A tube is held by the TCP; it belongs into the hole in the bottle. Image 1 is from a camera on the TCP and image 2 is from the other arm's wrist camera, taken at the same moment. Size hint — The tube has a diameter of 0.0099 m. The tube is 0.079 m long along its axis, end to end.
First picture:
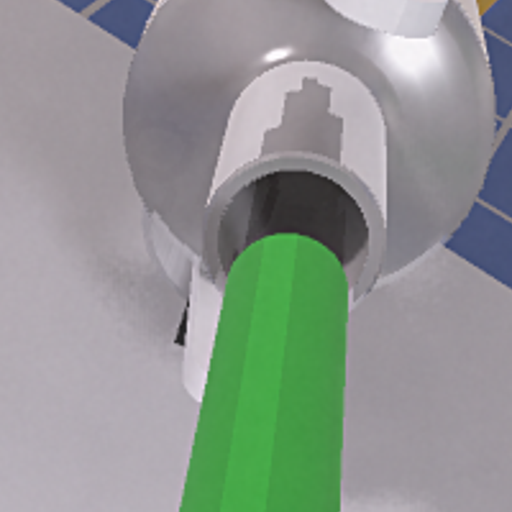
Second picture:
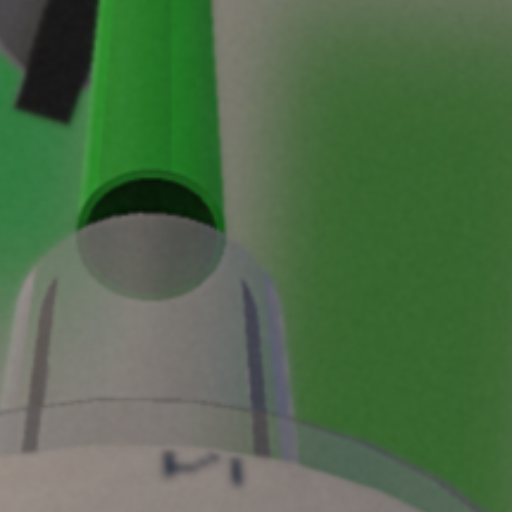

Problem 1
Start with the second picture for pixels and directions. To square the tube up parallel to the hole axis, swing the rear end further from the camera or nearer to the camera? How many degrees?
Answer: 0°
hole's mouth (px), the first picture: [292, 243]
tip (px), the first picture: [286, 292]
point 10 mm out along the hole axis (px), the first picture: [287, 285]
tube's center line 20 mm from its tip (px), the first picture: [274, 393]
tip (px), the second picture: [151, 236]
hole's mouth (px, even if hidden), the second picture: [148, 329]
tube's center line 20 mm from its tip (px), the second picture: [153, 111]
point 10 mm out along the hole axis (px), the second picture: [150, 249]
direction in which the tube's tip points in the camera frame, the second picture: [0.01, 0.48, -0.88]
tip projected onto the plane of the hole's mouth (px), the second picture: [148, 329]
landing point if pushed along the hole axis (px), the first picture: [292, 243]
